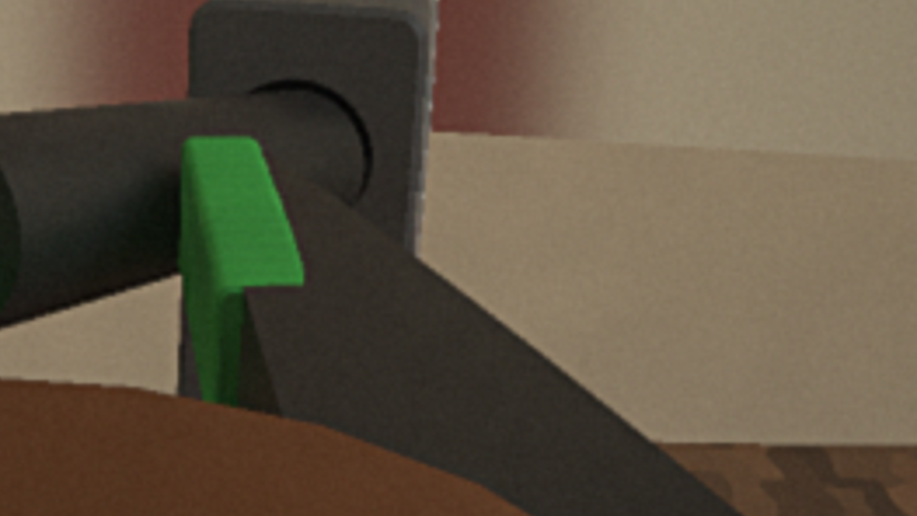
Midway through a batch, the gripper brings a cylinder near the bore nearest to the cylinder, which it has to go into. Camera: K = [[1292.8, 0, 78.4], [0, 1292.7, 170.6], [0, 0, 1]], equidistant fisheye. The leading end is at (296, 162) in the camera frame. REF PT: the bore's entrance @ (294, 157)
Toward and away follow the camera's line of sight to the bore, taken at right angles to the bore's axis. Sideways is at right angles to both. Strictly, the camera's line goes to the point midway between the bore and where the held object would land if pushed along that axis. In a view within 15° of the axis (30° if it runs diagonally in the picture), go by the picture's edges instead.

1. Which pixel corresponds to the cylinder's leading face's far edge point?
(265, 223)
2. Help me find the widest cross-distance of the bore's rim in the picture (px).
158
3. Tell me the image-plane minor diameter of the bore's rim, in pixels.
152
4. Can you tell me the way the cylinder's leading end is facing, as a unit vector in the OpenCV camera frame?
[0.56, -0.09, 0.82]
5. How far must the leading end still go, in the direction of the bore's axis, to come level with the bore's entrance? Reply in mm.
4.9 mm
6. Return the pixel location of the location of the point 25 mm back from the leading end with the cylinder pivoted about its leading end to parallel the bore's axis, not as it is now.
(274, 206)
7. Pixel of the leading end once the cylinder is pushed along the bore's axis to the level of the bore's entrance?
(300, 155)
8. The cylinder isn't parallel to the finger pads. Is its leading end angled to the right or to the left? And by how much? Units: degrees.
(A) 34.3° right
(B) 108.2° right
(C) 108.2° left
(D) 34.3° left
A
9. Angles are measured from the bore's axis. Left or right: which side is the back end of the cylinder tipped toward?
Left
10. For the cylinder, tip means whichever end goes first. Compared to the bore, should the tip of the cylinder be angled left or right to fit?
Left.
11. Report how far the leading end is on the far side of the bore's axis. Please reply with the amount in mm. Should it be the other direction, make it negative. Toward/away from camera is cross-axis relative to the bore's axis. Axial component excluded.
-0.7
